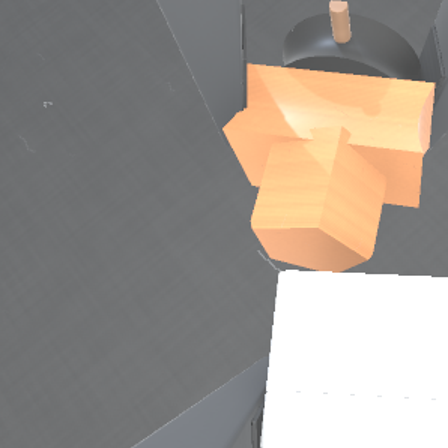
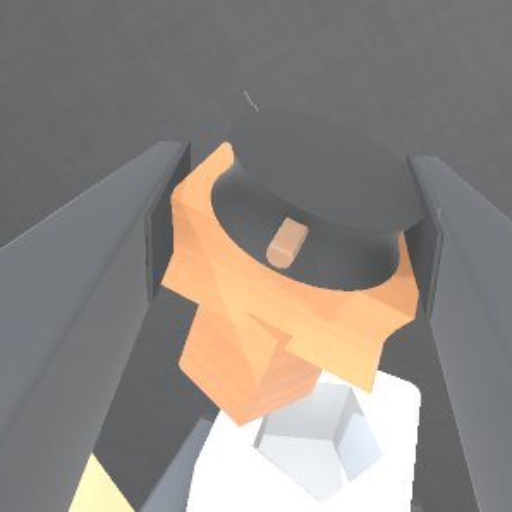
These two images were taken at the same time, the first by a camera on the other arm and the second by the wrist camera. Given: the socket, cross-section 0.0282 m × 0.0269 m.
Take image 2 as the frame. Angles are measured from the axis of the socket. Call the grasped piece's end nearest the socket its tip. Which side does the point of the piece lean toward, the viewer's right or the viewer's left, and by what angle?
The viewer's left, 7°

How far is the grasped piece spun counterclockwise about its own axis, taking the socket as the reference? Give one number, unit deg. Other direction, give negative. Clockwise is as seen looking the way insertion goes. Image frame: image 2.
-2

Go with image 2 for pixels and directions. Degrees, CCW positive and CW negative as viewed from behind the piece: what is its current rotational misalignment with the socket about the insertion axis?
-2°
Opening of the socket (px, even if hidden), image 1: (386,304)
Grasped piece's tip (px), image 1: (308,251)
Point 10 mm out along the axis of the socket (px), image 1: (388,262)
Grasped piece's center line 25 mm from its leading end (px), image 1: (330,158)
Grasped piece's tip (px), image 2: (245,365)
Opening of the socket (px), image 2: (319,427)
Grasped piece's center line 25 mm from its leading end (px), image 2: (282,277)
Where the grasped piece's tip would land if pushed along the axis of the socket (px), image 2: (237,401)
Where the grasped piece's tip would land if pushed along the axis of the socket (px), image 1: (304,298)

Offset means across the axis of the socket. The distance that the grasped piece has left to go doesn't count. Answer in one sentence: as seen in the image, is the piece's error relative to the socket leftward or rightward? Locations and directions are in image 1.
Its error is leftward.

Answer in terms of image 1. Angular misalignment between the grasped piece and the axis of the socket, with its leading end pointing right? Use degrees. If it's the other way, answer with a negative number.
-7
